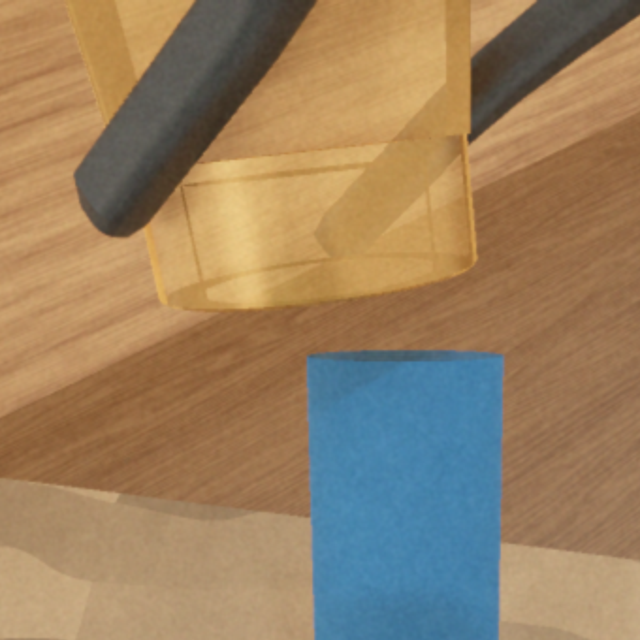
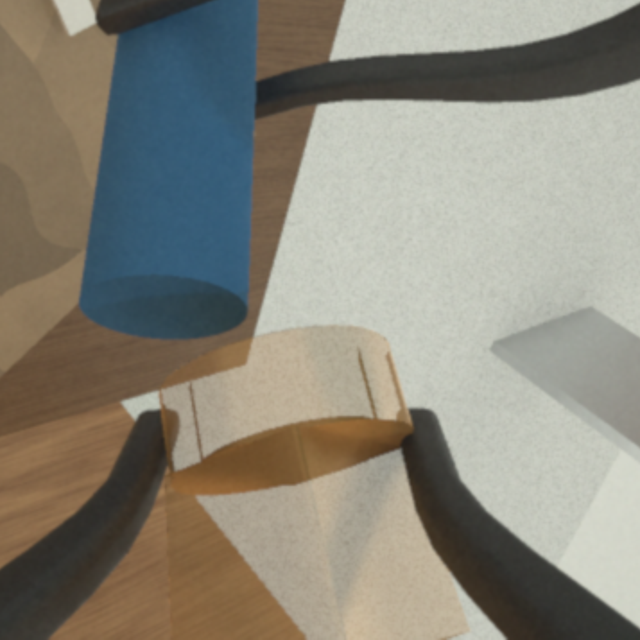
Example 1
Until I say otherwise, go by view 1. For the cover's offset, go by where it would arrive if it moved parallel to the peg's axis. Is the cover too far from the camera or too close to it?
Too close to the camera, by 11.3 mm.

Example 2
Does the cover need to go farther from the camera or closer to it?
Farther from the camera, by 11.3 mm.

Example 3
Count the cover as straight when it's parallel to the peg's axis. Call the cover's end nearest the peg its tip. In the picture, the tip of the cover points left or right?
right

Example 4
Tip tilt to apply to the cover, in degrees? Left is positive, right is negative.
+6.8°

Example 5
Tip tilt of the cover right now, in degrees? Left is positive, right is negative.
-6.8°

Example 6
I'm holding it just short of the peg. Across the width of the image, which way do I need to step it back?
To the right.

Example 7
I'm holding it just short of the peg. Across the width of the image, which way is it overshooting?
To the left.

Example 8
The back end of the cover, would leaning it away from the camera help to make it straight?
Yes

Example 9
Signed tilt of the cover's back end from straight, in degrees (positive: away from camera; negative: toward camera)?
-10.3°

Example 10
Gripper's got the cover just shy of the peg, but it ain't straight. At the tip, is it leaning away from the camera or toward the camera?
Away
